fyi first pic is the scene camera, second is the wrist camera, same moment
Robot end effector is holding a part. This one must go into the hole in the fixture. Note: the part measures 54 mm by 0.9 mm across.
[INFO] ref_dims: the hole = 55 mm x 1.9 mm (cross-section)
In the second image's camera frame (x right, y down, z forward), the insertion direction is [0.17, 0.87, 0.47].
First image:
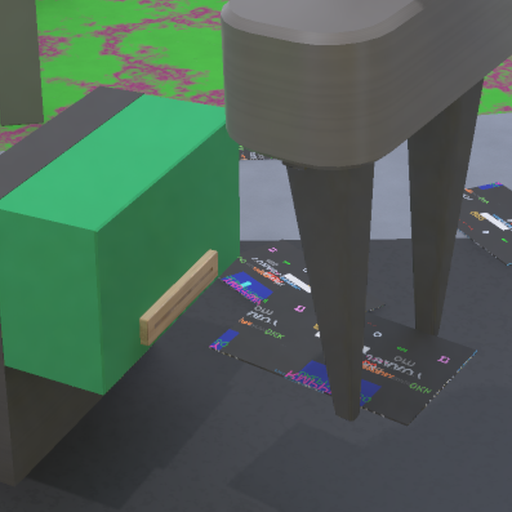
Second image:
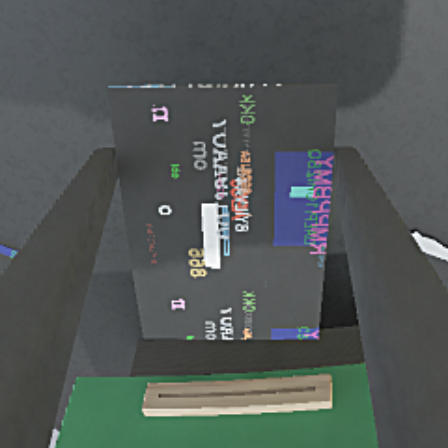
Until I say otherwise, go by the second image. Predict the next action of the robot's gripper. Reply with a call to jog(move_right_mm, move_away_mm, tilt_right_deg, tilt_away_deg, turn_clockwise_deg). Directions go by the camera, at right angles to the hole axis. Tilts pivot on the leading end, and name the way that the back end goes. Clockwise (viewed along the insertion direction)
jog(-3.6, 3.0, -9, 2, 4)
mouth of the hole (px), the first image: [184, 297]
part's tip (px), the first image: [246, 314]
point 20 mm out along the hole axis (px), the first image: [227, 307]
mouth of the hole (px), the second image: [235, 393]
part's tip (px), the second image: [230, 339]
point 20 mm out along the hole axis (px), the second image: [223, 357]
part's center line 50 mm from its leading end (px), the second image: [225, 210]
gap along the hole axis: 31 mm
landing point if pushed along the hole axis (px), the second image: [247, 396]
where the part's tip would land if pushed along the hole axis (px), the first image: [179, 298]
